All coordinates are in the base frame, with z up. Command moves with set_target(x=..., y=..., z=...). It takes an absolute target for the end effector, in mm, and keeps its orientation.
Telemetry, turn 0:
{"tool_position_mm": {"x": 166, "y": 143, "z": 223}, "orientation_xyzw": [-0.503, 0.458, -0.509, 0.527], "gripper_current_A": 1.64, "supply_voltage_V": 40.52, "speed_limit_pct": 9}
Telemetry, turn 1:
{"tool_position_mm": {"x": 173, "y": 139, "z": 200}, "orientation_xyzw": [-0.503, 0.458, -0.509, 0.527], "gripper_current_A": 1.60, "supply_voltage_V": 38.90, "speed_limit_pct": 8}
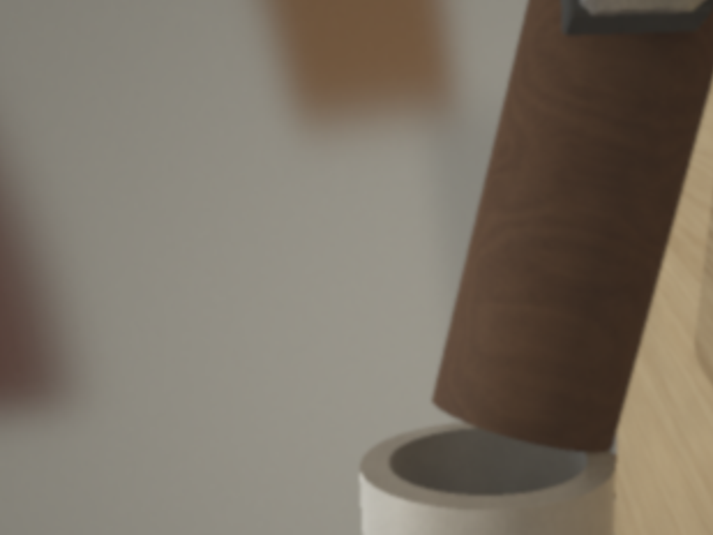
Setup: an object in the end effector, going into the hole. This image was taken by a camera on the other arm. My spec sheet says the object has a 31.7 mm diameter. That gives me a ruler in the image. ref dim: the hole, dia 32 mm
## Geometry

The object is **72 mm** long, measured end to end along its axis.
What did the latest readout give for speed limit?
8%
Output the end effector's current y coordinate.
139 mm
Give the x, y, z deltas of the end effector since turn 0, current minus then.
{"x": 7, "y": -4, "z": -23}
